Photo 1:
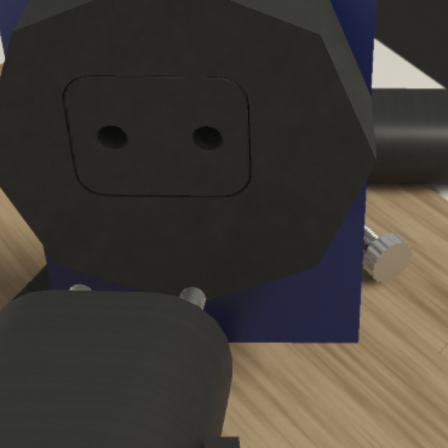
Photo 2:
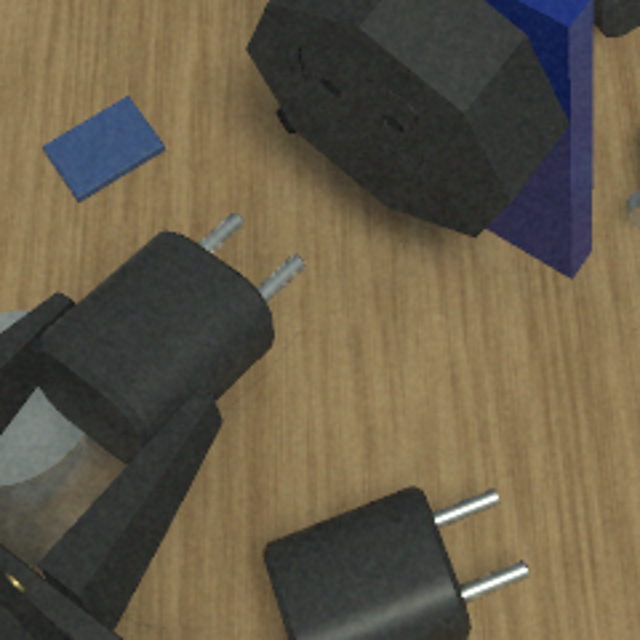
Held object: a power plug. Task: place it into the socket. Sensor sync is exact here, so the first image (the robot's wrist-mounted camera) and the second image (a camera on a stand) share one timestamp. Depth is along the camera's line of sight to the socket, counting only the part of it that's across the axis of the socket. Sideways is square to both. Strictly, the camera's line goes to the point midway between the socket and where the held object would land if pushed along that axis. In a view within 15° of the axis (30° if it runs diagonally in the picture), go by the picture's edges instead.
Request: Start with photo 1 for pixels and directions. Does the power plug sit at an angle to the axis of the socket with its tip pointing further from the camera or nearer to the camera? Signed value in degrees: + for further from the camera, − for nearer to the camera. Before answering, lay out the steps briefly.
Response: Tip at (137, 295)
30 mm back along its center line: (90, 409)
If it were straight, that would be at (104, 440)
The difference has a component of 24.4 px nearer to the camera
At about 4.59 px/mm, that's 24.4 / 4.59 = 5.3 mm
Its rear end leans asin(5.3 / 30) = 10° that way, so its tip points further from the camera
Answer: +10

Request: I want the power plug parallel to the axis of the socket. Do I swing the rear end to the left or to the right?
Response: Right

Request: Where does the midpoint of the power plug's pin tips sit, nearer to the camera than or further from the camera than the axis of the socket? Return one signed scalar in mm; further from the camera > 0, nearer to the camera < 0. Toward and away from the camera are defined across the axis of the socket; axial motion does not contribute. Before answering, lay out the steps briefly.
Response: Photo 1: tip at (137, 295), socket at (159, 139)
Photo 2: tip at (268, 239), socket at (360, 105)
Let g be the gap along the axis, d the offset away from photo 1's camera, and s the offset to the right in photo 1
s ≈ 2.7 mm
In photo 1 it looks 26.5 mm out along the axis: 0.57 g + 0.82 d - 0.01 s = 26.5
In photo 2 it looks 37.5 mm out along the axis: 0.92 g + 0.39 d - 0.06 s = 37.5
Solving: g = 38.6 mm, d = 5.5 mm
Answer: +5.5
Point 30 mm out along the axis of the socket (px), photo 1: (135, 235)
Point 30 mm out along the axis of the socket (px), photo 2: (284, 197)
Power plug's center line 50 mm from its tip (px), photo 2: (114, 382)
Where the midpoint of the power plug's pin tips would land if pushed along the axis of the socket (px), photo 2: (366, 121)
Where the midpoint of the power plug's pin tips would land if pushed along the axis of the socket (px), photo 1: (167, 163)
